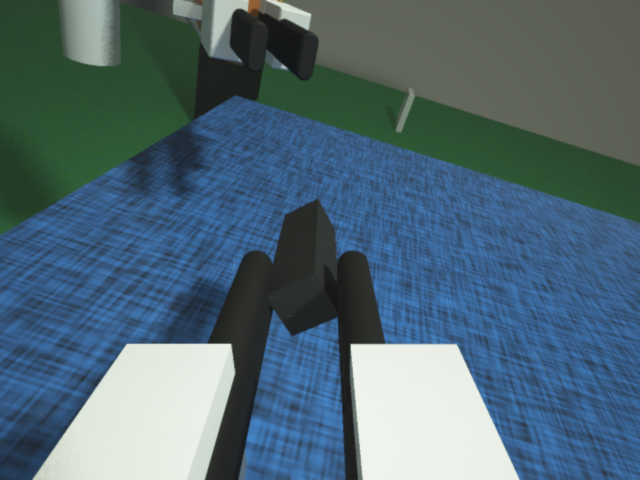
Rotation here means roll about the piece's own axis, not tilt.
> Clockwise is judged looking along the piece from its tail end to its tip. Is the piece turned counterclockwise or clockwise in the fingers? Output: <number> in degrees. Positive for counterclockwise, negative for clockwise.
+27
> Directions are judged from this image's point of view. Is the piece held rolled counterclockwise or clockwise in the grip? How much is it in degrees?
27 degrees counterclockwise
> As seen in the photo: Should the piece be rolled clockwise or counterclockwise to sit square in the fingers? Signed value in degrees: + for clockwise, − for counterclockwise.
+27
